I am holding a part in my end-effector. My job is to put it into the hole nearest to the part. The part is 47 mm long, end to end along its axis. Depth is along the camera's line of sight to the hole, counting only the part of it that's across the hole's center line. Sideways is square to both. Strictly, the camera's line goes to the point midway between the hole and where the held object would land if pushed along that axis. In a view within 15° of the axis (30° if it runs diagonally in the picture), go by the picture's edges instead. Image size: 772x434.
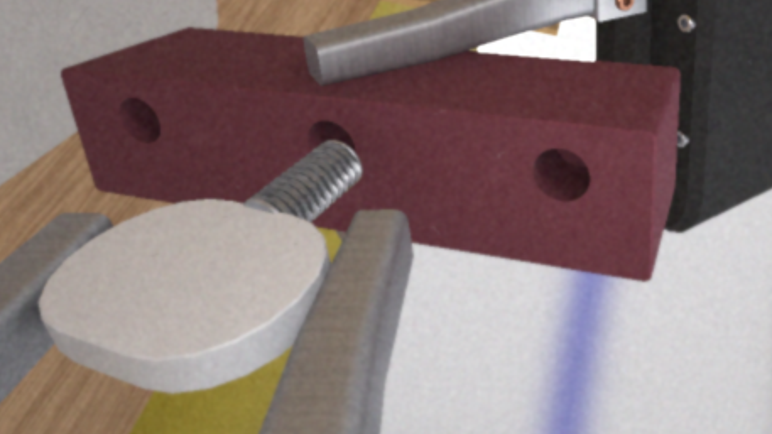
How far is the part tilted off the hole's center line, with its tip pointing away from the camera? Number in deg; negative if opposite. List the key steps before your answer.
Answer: Tip at (341, 161)
30 mm back along its center line: (209, 269)
If it were straight, that would be at (217, 256)
The difference has a component of 16.7 px further from the camera
At about 4.38 px/mm, that's 16.7 / 4.38 = 3.8 mm
Its rear end leans asin(3.8 / 30) = 7° that way, so its tip points nearer to the camera
=> -7
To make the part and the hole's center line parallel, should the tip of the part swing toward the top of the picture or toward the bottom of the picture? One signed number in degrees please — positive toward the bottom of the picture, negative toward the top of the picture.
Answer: 2
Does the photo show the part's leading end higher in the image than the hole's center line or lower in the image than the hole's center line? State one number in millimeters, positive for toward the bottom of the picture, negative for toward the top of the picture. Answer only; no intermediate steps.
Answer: 3.6
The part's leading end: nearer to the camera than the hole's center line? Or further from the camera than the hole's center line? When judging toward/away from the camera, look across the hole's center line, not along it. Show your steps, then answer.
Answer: Tip at (341, 161), hole at (331, 145)
Gap along the axis ≈ 5.7 mm
Pushed straight in, it lands at (359, 147)
Its miss has a component of 20.1 px nearer to the camera
Scale that way ≈ 3.81 px/mm
Offset = 20.1 / 3.81 = 5.3 mm
=> Nearer
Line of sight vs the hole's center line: 45°
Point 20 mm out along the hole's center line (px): (259, 197)
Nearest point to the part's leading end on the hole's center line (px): (312, 158)
